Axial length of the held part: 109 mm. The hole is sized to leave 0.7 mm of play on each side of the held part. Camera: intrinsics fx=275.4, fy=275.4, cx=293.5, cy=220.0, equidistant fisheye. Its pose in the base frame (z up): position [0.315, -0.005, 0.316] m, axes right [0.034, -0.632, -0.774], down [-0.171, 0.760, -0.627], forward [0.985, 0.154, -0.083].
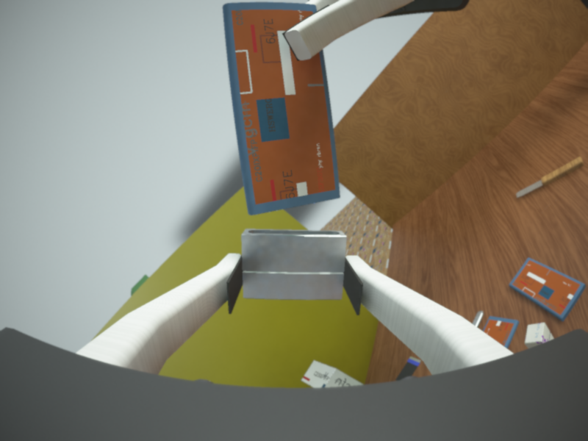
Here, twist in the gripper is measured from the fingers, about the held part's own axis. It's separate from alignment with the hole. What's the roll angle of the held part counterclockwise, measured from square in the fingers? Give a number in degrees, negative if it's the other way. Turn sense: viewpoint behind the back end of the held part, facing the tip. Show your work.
Across its tip, its midline runs from (248, 214) to (338, 196)
Square in the fingers, that would run from (256, 217) to (327, 194)
So it's rolled about 24° clockwise
So: -24
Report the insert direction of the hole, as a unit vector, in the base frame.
[0.00, 0.79, -0.61]
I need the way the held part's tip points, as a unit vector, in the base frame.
[0.11, 0.69, -0.71]
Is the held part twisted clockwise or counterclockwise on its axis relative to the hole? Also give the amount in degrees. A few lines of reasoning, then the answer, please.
Across its tip, its midline runs from (248, 214) to (338, 196)
Matched to the hole, that would run from (248, 211) to (343, 199)
So it's rolled about 17° counterclockwise
So: 17° counterclockwise
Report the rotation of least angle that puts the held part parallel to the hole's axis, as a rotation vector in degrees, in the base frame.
[8, 4, 5]
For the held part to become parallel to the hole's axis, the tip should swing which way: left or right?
left
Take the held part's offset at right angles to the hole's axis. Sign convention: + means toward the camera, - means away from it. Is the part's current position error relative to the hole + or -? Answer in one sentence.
The error is +.
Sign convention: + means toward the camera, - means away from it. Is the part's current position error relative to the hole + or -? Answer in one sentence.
The error is +.
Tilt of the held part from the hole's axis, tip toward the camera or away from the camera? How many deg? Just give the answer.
6° away
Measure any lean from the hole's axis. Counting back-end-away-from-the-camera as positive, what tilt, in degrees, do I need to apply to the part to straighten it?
6 degrees
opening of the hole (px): (294, 232)
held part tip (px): (296, 205)
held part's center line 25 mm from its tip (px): (290, 157)
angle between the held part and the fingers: 54°
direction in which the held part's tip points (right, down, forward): [0.12, 0.95, 0.28]
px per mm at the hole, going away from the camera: 0.4
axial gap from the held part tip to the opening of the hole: 16.6 mm
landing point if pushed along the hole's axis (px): (295, 236)
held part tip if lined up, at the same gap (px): (294, 203)
